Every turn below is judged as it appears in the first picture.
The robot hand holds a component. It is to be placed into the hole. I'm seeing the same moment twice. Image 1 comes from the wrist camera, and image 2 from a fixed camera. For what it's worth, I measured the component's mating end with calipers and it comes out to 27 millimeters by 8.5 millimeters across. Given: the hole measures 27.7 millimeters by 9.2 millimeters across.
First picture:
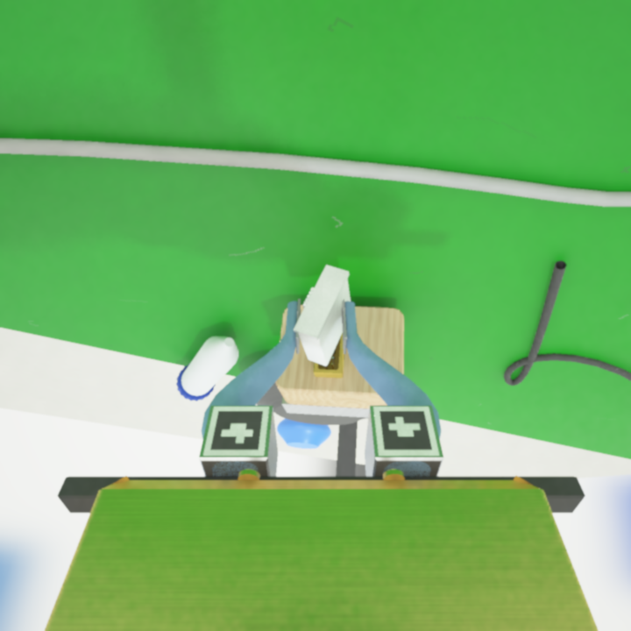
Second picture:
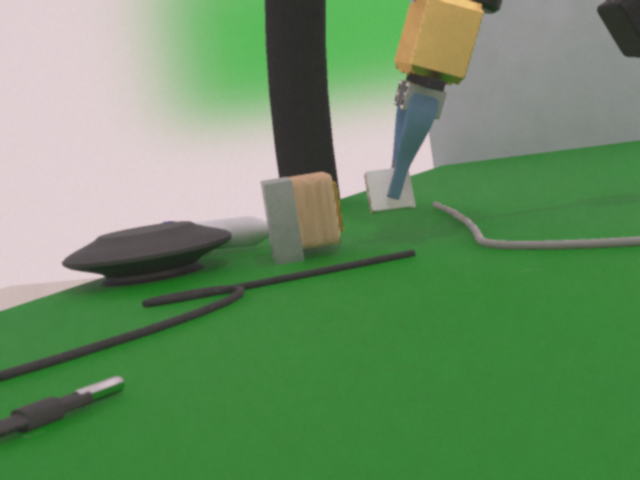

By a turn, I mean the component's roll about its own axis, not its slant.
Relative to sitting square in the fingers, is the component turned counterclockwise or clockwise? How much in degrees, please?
24° clockwise
